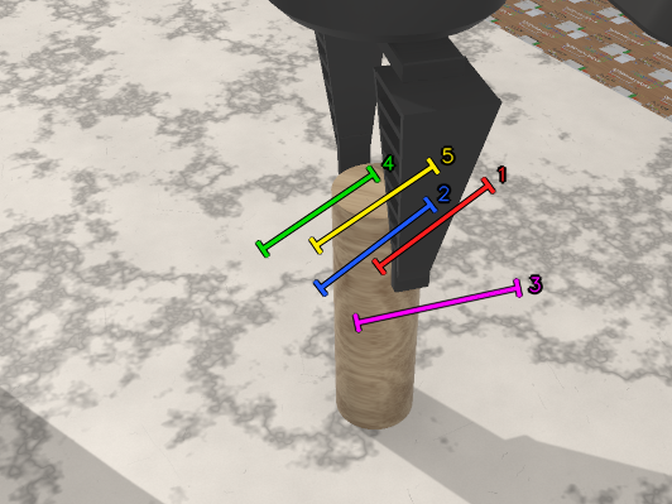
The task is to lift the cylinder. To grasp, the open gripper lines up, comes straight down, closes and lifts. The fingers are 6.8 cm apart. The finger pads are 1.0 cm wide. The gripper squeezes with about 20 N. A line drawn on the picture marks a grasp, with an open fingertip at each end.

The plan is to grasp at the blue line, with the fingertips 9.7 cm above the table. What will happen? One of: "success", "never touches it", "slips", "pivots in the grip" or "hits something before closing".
success
